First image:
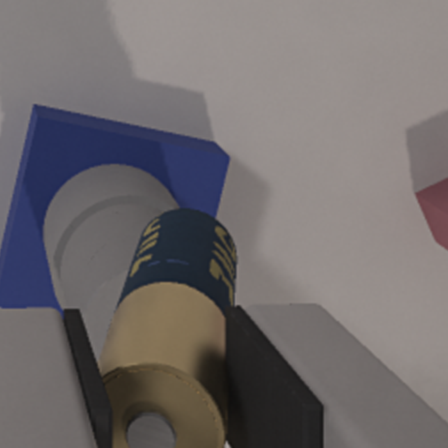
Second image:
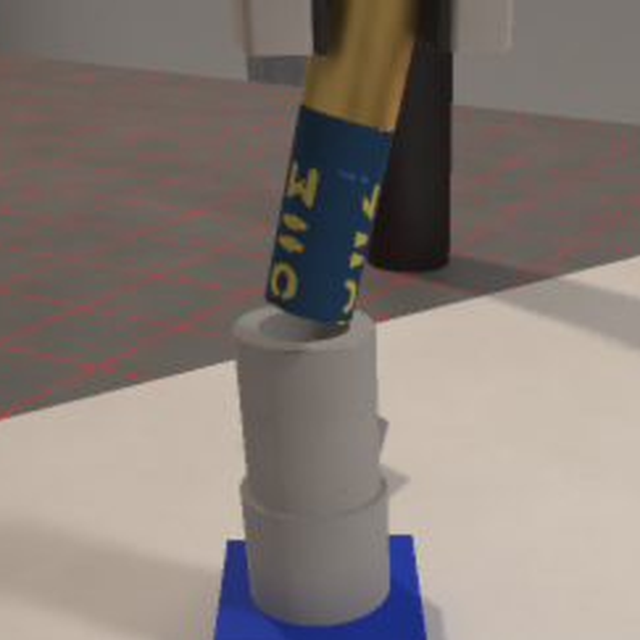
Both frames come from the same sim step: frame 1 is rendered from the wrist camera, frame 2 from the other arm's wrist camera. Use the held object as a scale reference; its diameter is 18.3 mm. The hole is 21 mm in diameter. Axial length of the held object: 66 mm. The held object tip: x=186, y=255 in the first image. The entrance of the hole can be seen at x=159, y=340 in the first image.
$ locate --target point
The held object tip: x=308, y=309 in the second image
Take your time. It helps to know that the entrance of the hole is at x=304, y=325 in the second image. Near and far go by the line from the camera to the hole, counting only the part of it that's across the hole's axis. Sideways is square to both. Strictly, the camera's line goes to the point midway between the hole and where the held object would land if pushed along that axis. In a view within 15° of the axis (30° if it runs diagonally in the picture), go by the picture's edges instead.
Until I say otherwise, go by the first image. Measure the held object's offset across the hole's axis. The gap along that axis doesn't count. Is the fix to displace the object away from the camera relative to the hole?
Yes

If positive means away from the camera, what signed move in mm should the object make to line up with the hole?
+17.2 mm

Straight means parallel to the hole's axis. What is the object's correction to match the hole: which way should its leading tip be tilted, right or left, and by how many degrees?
Left, 14 degrees

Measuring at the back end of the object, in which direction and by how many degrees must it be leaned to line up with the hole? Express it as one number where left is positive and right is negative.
-14°

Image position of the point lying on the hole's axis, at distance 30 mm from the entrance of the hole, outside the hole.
x=191, y=412

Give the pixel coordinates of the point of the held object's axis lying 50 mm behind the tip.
x=162, y=378

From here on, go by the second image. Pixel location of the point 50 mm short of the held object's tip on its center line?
x=362, y=44

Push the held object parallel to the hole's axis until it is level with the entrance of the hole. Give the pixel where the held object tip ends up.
x=311, y=359

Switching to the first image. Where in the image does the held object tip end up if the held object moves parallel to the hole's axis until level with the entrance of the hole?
x=175, y=237

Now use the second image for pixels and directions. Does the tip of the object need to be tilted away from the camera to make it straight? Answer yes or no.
yes

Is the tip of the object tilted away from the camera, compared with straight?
No
